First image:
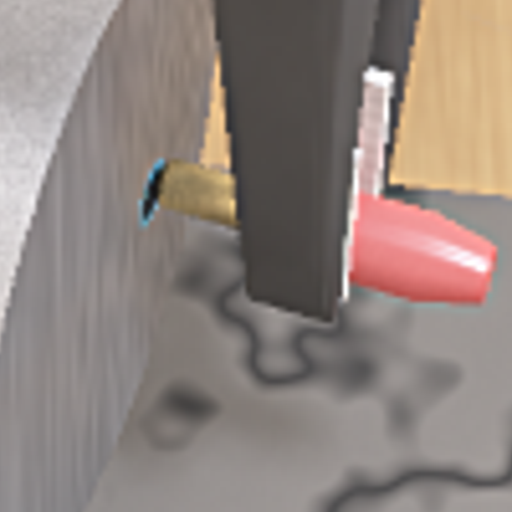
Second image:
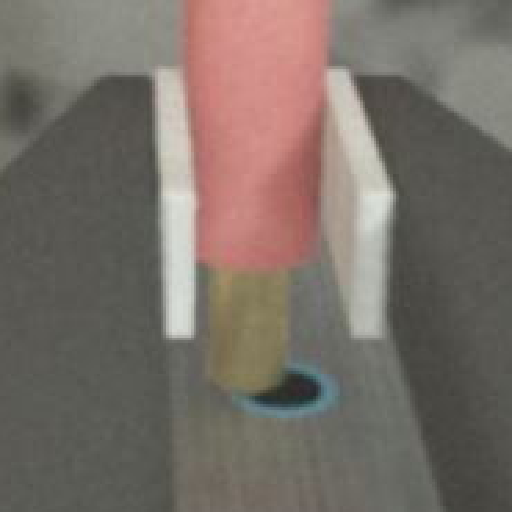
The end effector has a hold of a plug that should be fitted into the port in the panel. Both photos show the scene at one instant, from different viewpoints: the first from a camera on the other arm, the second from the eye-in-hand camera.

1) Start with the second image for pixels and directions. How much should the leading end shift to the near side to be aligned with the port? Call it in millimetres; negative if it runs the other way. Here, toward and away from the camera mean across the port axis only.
0.3
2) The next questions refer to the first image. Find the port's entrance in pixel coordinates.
[151, 193]
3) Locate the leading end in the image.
[160, 180]
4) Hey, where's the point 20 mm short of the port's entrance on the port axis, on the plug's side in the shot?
[332, 245]
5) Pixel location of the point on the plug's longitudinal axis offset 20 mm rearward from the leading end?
[340, 232]
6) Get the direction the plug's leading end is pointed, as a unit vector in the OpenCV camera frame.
[-0.93, -0.22, 0.29]
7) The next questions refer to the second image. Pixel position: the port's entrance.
[282, 388]
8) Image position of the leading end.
[246, 383]
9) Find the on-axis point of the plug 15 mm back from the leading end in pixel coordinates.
[251, 187]
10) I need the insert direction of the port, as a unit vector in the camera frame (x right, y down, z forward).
[0.00, 0.94, 0.33]
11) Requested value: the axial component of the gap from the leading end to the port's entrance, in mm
0.2 mm
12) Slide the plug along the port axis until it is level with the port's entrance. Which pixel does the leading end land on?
[246, 385]
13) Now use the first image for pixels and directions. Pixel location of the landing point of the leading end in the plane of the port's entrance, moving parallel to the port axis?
[159, 180]
